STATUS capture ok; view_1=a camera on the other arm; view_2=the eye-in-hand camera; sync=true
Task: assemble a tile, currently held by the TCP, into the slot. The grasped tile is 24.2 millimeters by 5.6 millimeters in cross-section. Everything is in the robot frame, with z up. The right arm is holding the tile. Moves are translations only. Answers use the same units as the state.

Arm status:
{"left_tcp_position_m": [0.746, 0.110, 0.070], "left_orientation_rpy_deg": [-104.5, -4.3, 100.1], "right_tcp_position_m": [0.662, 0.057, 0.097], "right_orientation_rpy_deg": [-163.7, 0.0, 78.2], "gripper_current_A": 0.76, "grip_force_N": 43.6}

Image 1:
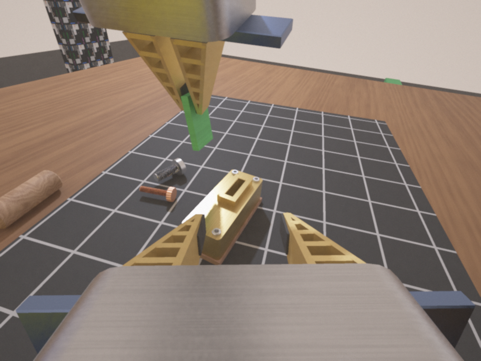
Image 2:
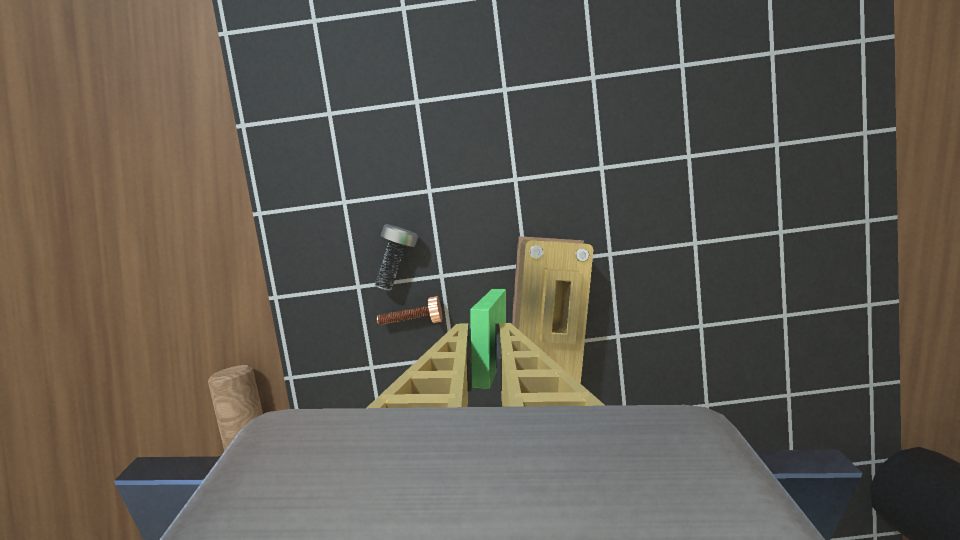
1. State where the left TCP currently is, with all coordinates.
[0.746, 0.110, 0.070]
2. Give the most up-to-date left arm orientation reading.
[-104.5, -4.3, 100.1]
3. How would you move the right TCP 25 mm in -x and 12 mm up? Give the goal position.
[0.637, 0.057, 0.109]
